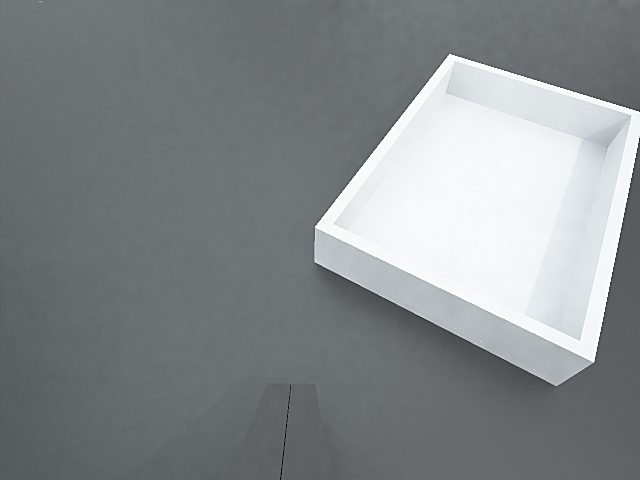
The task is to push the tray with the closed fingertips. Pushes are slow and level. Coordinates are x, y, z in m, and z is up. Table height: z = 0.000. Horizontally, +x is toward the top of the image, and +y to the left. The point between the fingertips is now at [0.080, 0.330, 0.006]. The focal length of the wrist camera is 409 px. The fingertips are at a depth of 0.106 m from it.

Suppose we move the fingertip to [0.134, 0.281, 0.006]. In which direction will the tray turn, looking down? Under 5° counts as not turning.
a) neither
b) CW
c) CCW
a
